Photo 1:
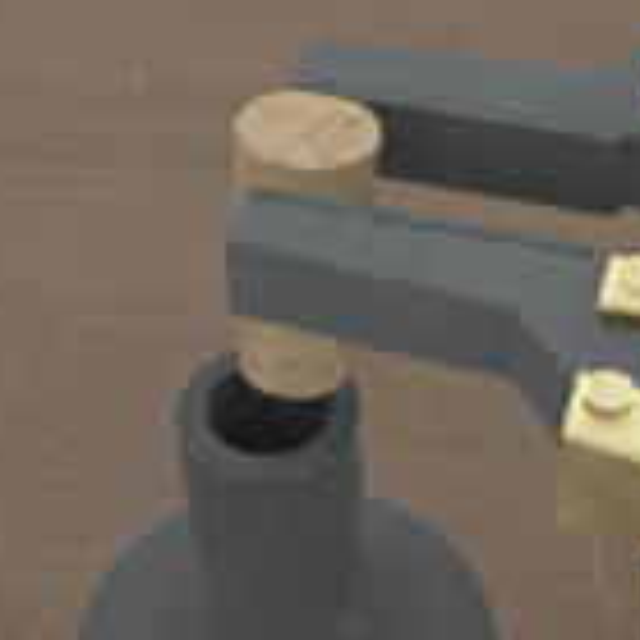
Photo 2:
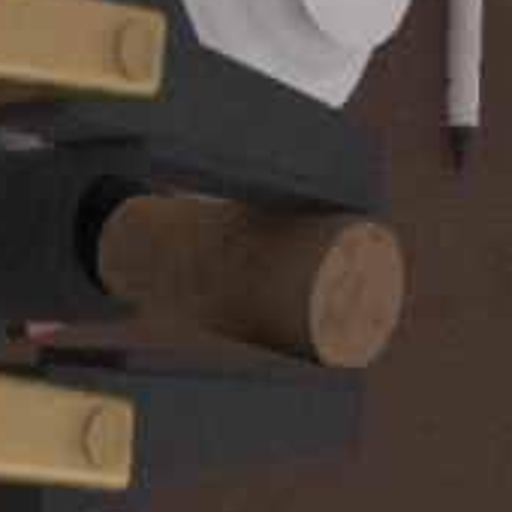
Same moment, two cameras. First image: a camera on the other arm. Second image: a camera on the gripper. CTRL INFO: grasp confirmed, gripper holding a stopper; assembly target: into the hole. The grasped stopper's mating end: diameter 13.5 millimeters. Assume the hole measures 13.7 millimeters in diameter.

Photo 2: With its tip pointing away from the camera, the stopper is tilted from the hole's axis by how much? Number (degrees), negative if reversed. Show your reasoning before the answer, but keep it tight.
If it were straight, the stopper would be seen about 49° from end-on
It's seen about 46° from end-on
Its tail end leans 49 - 46 = 3° nearer to the camera, so its tip points further from the camera
=> 3
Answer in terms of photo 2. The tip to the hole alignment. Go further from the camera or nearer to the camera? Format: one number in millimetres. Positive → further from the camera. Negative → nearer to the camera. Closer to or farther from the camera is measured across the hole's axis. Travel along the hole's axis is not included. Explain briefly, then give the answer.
Photo 2: tip at (136,247), hole at (116,233)
Photo 1: tip at (294,365), hole at (268,408)
Let g be the gap along the axis, d the offset away from photo 2's camera, and s the offset downward in photo 2
s ≈ 1.6 mm
In photo 2 it looks 2.1 mm out along the axis: 0.74 g + 0.67 d = 2.1
In photo 1 it looks 3.1 mm across the axis (right is positive): -0.98 d + 0.22 s = 3.1
Solving: g = 5.4 mm, d = -2.8 mm
=> 2.8
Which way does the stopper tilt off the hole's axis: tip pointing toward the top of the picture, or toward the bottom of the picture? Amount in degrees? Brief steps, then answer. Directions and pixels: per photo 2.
Tip at (136,247)
20 mm back along its center line: (280,279)
If it were straight, that would be at (291,246)
The difference has a component of 32.8 px toward the bottom of the picture
At about 10.29 px/mm, that's 32.8 / 10.29 = 3.2 mm
Its tail end leans asin(3.2 / 20) = 9° that way, so its tip points toward the top of the picture
=> 9° up
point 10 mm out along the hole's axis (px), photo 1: (262,343)
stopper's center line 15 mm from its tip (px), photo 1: (300,249)
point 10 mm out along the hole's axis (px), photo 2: (187,231)
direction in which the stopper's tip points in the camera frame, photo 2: [-0.84, -0.27, 0.46]
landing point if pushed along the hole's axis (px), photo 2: (99,248)
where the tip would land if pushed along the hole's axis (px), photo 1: (296,399)
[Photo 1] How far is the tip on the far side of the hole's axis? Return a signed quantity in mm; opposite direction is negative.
1.0
